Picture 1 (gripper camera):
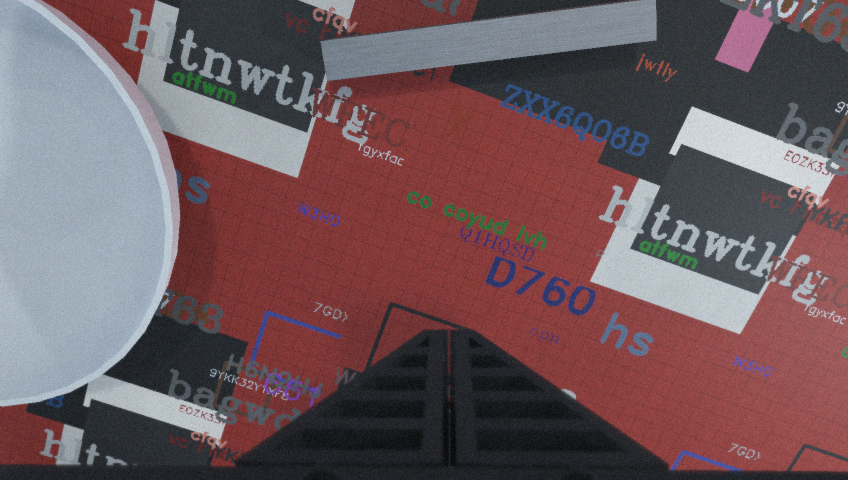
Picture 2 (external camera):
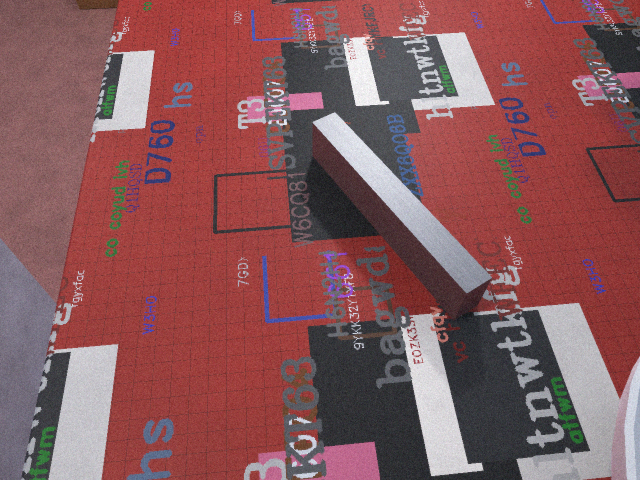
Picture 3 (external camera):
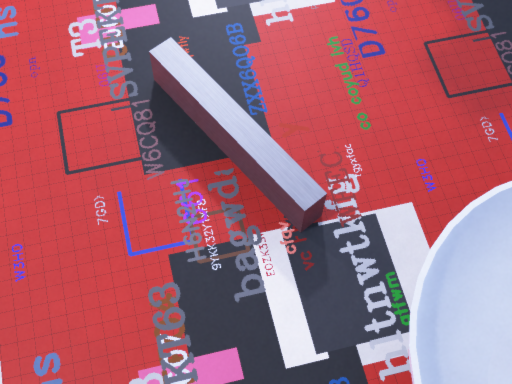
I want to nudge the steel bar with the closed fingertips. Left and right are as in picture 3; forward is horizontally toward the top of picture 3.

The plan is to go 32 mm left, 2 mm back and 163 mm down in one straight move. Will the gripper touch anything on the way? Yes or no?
No
